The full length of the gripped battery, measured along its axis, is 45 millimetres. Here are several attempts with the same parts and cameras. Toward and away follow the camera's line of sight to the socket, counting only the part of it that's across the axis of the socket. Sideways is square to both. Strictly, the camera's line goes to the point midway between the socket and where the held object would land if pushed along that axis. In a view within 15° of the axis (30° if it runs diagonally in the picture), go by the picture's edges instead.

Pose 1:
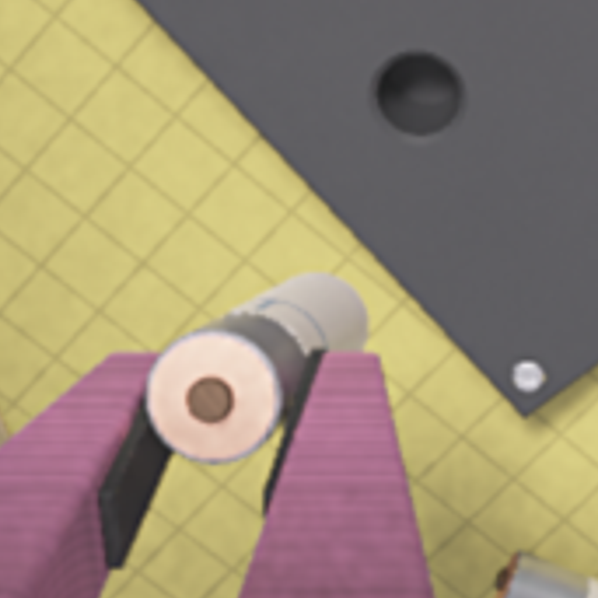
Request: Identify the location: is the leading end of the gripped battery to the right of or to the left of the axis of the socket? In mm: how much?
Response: Left, 2.9 mm
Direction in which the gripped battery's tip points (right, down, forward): [0.03, -0.11, 0.99]

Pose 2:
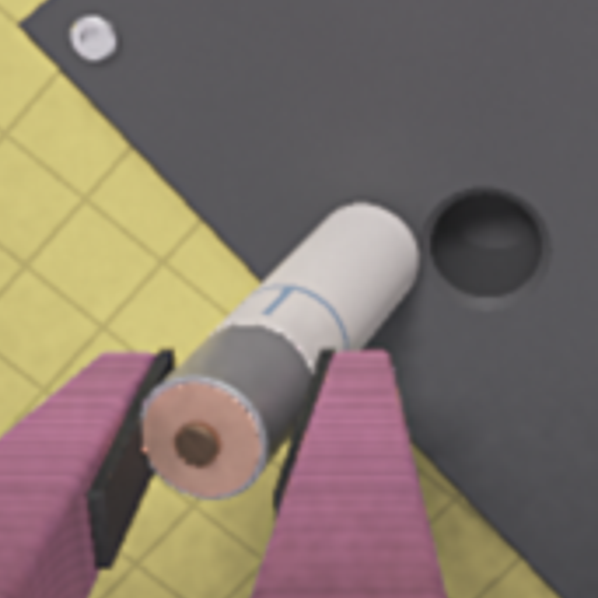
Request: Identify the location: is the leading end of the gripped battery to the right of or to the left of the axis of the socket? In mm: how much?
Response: Left, 11.1 mm
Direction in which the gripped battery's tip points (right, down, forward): [0.17, -0.34, 0.92]

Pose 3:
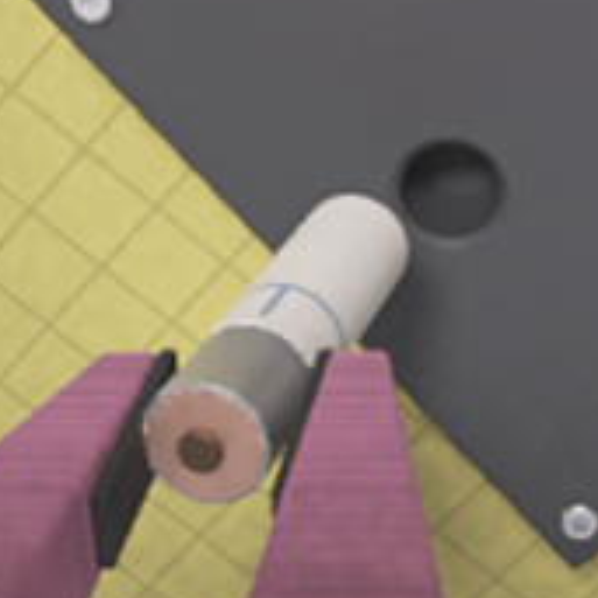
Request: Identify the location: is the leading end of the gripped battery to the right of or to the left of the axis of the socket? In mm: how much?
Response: Left, 7.8 mm
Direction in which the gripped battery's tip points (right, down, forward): [0.14, -0.37, 0.92]

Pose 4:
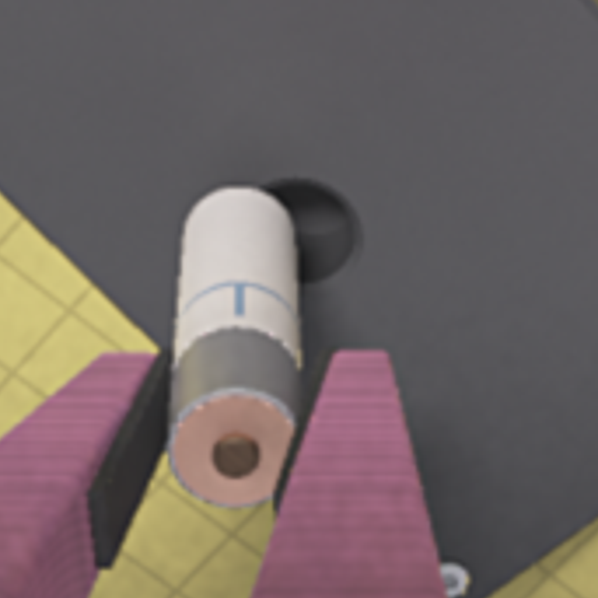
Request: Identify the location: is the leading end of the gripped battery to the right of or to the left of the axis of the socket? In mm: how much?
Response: Left, 5.6 mm
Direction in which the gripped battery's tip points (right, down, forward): [-0.17, -0.40, 0.90]

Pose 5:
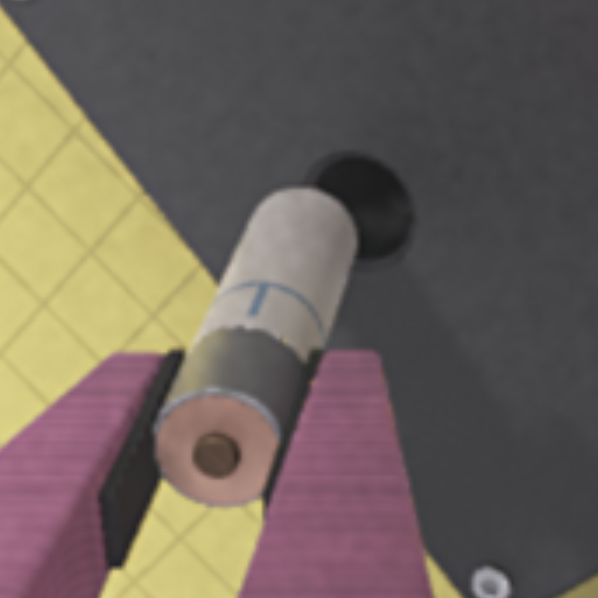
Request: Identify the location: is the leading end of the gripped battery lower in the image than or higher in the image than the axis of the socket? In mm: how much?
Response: Higher, 1.3 mm
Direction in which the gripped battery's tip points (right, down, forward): [0.00, -0.40, 0.92]
